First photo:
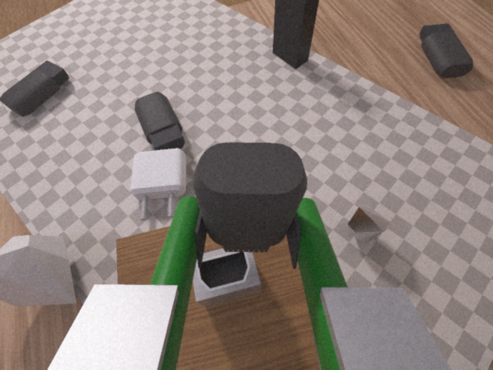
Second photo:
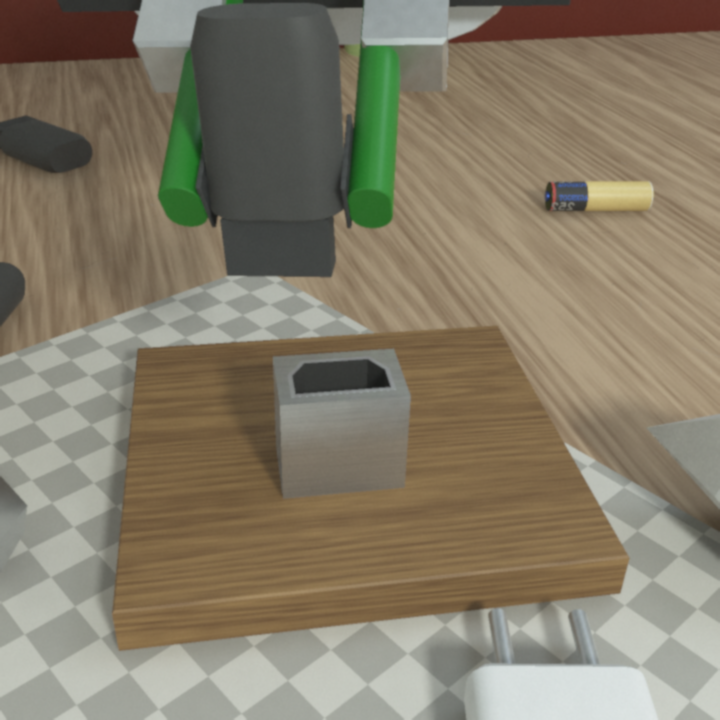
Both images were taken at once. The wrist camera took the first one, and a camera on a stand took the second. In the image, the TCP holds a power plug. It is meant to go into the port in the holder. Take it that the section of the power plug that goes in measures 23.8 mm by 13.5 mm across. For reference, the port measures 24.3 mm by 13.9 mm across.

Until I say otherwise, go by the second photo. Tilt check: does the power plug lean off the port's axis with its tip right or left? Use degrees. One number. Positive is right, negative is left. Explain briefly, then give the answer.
Tip at [284, 263]
50 mm back along its center line: [264, 39]
If it were straight, that would be at [278, 39]
The difference has a component of 13.9 px left
At about 5.01 px/mm, that's 13.9 / 5.01 = 2.8 mm
Its top leans asin(2.8 / 50) = 3° that way, so its tip points right
So: 3
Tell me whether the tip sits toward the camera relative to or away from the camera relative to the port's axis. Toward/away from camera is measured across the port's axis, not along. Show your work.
The second photo: tip at [284, 263], port at [339, 375]
The first photo: tip at [246, 236], port at [223, 270]
Let g be the gap along the axis, d the offset away from the second photo's camera, and s the offset to the right in the second photo
s ≈ -13.3 mm
In the second photo it looks 25.6 mm out along the axis: 0.83 g + 0.56 d + 0.02 s = 25.6
In the first photo it looks 7.6 mm out along the axis: 0.22 g - 0.91 d + 0.35 s = 7.6
Solving: g = 34.6 mm, d = -5.1 mm
So: toward
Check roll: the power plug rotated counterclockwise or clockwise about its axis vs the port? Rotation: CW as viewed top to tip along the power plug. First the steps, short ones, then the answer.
Across its tip, its midline runs from [233, 263] to [335, 264]
Matched to the port, that would run from [232, 269] to [335, 258]
So it's rolled about 14° clockwise
So: clockwise
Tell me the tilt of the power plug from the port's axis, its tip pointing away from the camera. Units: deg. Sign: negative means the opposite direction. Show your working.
If it were straight, the power plug would be seen about 63° from end-on
It's seen about 64° from end-on
Its top leans 64 - 63 = 1° away from the camera, so its tip points toward the camera
So: -1
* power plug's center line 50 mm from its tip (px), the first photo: [250, 177]
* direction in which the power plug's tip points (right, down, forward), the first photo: [-0.01, 0.47, 0.88]
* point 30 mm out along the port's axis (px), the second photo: [341, 271]
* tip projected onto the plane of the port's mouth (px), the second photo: [287, 387]
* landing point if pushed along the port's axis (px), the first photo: [248, 256]
